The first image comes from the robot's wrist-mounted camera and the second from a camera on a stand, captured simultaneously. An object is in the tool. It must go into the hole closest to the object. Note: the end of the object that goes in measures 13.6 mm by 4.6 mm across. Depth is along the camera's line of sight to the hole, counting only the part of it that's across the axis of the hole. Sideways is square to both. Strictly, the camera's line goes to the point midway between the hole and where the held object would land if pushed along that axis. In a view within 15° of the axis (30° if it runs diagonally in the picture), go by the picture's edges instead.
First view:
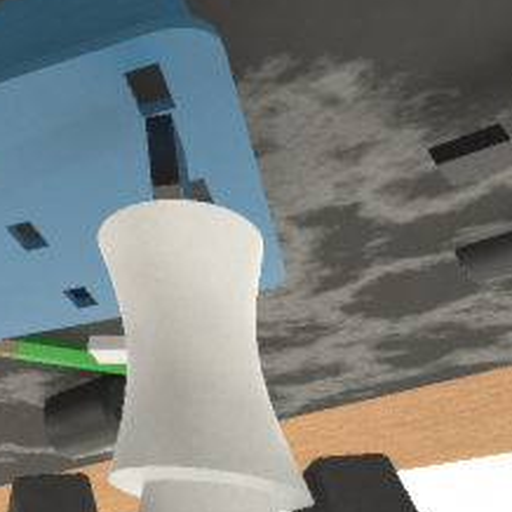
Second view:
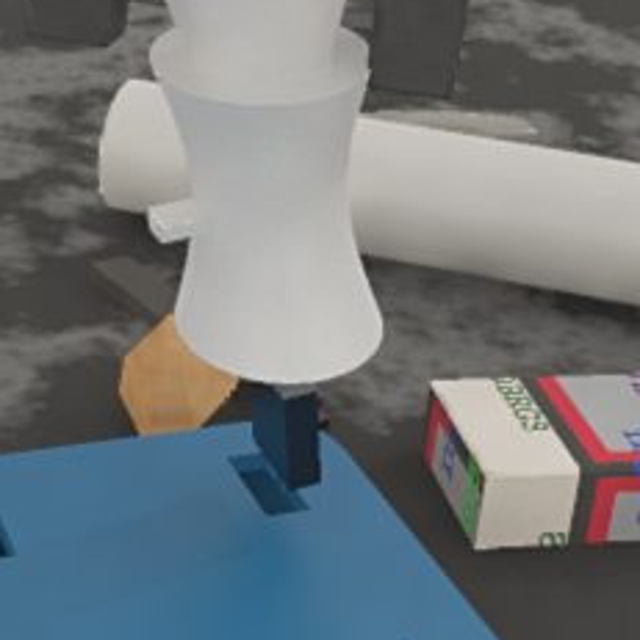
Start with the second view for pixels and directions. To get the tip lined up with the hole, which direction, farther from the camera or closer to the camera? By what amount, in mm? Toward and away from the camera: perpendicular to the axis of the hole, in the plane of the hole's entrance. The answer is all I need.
4.8 mm farther
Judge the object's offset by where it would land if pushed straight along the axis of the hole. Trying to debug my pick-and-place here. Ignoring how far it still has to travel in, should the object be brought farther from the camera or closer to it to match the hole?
Farther
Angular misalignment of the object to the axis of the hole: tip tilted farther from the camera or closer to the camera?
Farther
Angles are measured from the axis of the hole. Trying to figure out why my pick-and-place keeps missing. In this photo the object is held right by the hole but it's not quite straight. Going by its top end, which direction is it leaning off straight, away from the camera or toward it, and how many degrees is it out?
Toward the camera, 3°
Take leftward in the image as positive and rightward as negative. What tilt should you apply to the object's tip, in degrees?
8°
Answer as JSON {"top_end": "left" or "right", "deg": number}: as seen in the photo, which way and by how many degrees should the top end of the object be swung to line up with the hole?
{"top_end": "right", "deg": 8}
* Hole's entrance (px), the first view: x=150, y=91
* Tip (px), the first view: x=165, y=133
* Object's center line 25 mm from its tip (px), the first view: x=180, y=259
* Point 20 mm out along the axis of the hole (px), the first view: x=178, y=182
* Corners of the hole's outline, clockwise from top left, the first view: x=122, y=73, x=158, y=62, x=176, y=107, x=142, y=117
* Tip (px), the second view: x=286, y=463
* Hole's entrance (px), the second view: x=267, y=483
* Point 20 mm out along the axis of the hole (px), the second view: x=279, y=357
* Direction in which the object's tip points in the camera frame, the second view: [0.07, 0.89, 0.46]
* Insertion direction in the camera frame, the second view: [-0.07, 0.90, 0.43]
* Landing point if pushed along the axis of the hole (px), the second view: x=282, y=503
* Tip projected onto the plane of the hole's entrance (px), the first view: x=156, y=106
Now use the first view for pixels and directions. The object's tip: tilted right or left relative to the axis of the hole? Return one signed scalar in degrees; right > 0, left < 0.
8
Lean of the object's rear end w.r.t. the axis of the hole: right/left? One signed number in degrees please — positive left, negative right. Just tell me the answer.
8
